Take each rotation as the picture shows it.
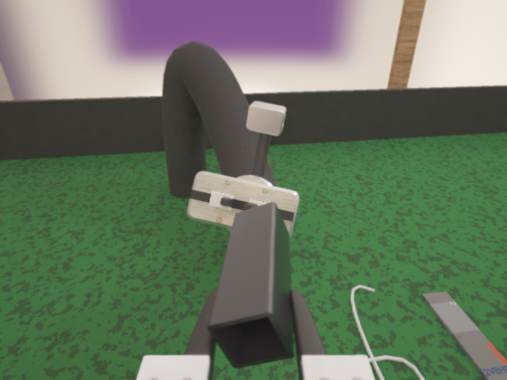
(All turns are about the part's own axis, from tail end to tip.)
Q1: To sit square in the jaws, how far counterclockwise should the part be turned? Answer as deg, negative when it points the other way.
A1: -22
